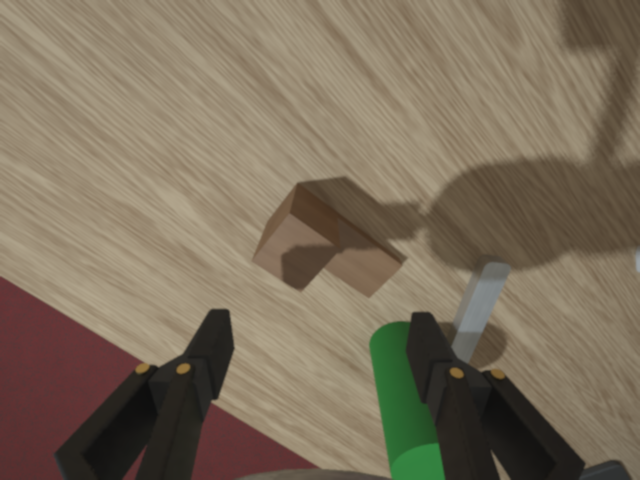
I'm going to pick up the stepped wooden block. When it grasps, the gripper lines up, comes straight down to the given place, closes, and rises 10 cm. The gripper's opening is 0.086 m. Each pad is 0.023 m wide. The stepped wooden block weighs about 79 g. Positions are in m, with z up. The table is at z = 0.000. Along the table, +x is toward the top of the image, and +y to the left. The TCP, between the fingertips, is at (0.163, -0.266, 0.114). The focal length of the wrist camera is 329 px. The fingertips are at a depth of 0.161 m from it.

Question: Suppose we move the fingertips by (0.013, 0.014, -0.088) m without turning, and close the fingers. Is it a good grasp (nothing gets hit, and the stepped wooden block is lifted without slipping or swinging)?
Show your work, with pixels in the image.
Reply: Open fingertips: (242, 230) and (362, 232)
Their height above the table: 0.026 m
Way in: clear.
The fingers overlap it by 0.037 m from their tips.
Width at the pads: 0.054 m
Once gripped, the pads press on it head-on.
Weight: about 79 g
Center of mass: (314, 240), 0.014 m horizontally from the middle of where it's gripped
The pads can hold that.
Answer: Yes
